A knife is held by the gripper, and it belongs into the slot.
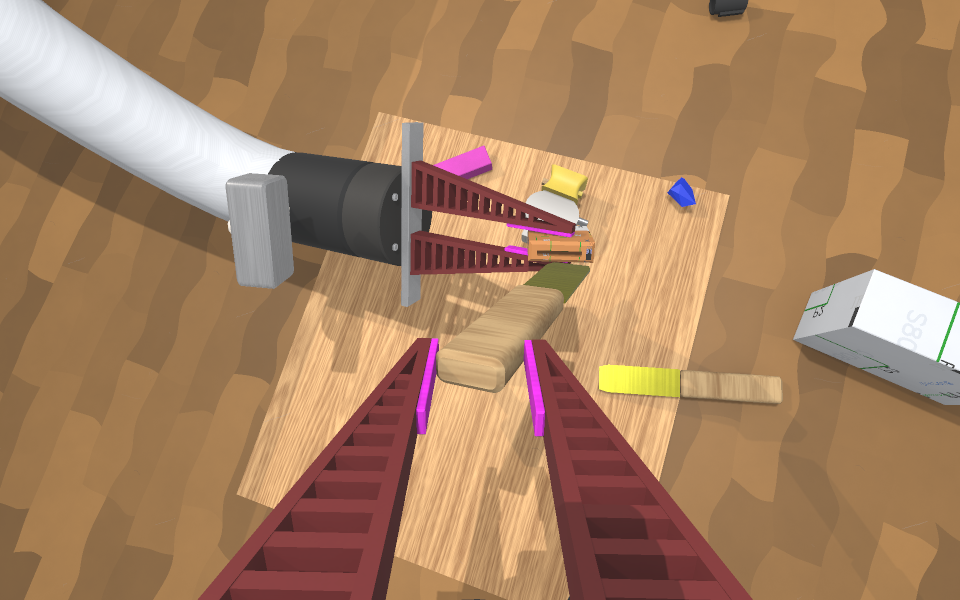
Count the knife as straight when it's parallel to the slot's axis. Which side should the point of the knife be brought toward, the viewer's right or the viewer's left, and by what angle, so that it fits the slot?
The viewer's left, 15°
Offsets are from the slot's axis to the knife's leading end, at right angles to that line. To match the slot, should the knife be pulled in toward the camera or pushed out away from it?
Pulled in
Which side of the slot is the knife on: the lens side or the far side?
the far side
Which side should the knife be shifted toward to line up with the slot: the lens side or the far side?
the lens side
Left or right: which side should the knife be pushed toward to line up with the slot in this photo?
left
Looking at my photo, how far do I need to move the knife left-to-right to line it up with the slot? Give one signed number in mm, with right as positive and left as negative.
-4.8 mm
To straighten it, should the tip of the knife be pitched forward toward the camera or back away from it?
The tip should be pitched forward toward the camera.
